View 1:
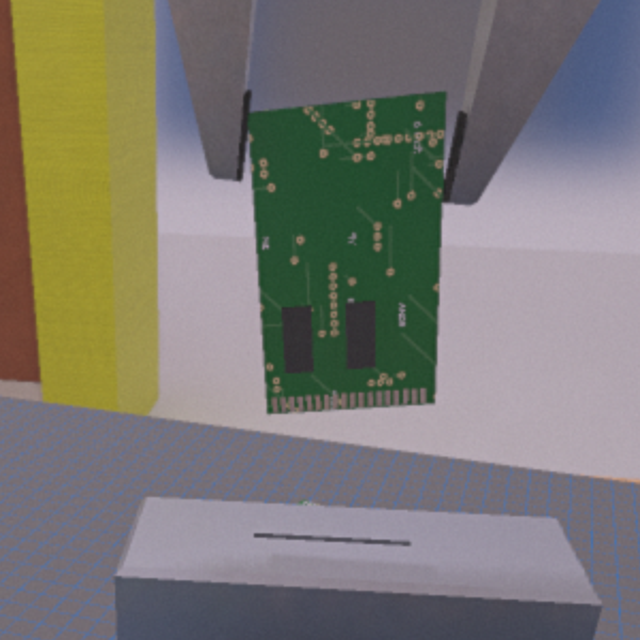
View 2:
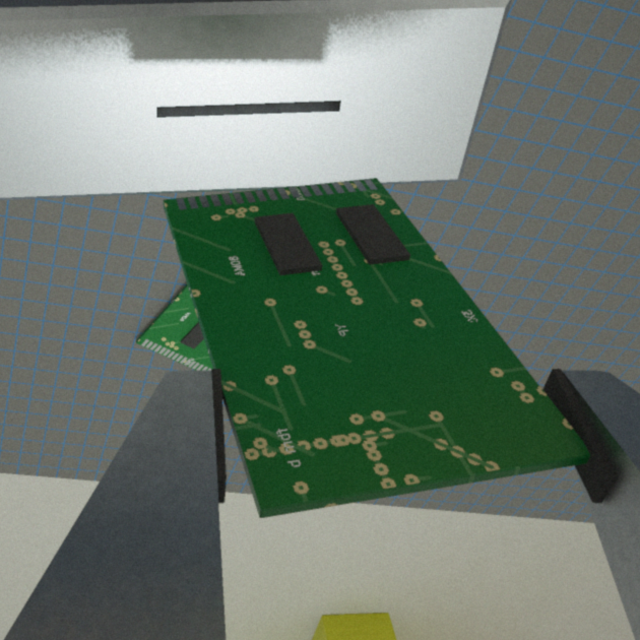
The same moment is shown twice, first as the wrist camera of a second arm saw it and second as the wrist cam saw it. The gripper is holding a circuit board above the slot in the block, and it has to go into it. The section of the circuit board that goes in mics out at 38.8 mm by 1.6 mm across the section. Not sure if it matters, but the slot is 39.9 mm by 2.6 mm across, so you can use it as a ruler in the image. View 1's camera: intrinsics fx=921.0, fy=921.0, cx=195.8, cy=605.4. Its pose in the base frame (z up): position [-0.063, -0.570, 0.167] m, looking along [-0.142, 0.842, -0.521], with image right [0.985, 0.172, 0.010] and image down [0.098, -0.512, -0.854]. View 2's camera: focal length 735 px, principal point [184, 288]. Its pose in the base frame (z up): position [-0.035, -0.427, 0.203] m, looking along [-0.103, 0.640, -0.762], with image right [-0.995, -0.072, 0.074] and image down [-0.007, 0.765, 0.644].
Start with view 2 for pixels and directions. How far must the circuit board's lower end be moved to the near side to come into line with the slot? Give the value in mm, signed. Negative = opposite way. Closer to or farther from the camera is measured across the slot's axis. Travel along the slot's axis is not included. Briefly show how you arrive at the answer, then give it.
View 2: leading end at [271, 191], slot at [249, 109]
View 1: leading end at [350, 408], slot at [331, 539]
Let g be the gap along the axis, d the offset away from view 2's camera, and s the offset to the right in view 2
s ≈ -0.5 mm
In view 2 it looks 14.8 mm out along the axis: 0.47 g + 0.88 d = 14.8
In view 1 it looks 30.8 mm out along the axis: 0.89 g + 0.42 d - 0.17 s = 30.8
Solving: g = 35.5 mm, d = -2.2 mm
So: -2.2

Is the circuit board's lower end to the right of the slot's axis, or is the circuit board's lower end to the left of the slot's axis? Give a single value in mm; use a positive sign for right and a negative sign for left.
-0.5

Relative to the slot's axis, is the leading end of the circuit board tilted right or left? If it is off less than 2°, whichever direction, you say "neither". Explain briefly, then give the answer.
Leading end at [271, 191]
50 mm back along its center line: [383, 396]
If it were straight, that would be at [337, 409]
The difference has a component of 47.4 px right
At about 8.18 px/mm, that's 47.4 / 8.18 = 5.8 mm
Its tail end leans asin(5.8 / 50) = 7° that way, so its leading end points left
So: Left
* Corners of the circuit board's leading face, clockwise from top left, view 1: [267, 412], [434, 401], [435, 404], [267, 414]
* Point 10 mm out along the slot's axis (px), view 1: [335, 503]
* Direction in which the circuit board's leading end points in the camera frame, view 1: [0.10, 0.84, 0.53]
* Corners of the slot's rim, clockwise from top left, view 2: [156, 106], [341, 100], [339, 111], [156, 117]
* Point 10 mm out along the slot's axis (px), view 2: [256, 131]
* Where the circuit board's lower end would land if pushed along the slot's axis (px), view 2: [244, 101]
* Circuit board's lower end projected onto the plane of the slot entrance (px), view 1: [336, 542]
